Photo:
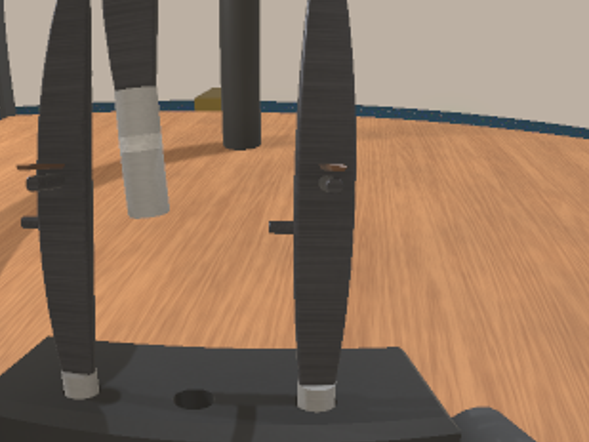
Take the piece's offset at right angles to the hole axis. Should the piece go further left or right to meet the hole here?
right

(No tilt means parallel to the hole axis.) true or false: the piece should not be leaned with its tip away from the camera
true

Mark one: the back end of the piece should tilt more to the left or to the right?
right

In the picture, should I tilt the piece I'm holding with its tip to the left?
Yes

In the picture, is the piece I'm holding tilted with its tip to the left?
No
